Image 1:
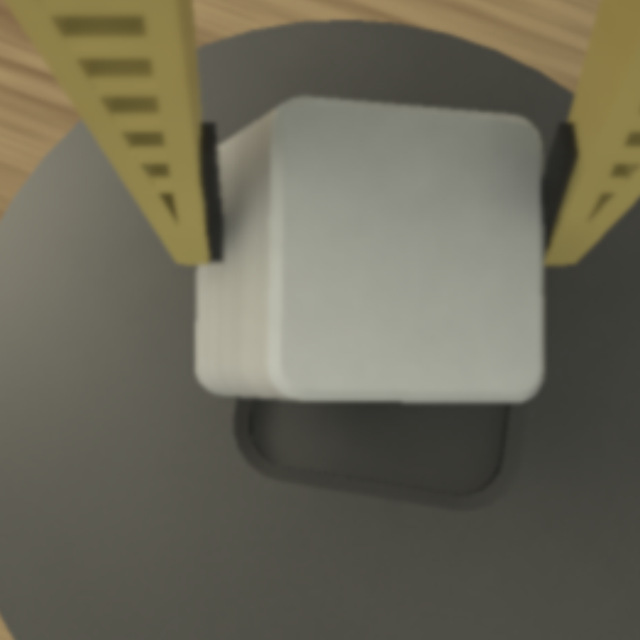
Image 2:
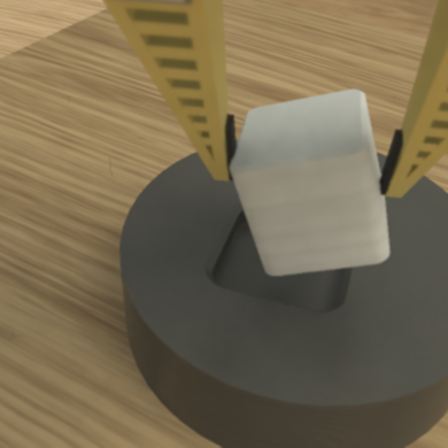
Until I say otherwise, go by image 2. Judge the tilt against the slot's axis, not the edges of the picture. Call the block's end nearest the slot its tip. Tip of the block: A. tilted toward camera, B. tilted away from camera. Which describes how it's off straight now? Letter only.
A
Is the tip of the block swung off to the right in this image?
Yes.
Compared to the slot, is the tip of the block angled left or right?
Right.
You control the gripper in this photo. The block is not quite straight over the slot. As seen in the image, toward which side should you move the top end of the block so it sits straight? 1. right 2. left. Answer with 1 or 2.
1
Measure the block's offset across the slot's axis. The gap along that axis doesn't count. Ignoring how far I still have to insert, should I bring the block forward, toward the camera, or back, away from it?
I should bring it back.
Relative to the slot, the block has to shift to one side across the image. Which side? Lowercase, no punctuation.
left
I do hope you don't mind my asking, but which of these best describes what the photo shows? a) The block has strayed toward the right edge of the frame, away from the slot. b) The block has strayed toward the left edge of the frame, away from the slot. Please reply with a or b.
a
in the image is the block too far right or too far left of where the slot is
too far right
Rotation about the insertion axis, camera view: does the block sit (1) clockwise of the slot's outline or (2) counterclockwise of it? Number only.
2
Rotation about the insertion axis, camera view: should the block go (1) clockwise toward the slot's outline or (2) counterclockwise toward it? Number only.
1
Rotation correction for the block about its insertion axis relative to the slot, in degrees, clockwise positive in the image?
+9
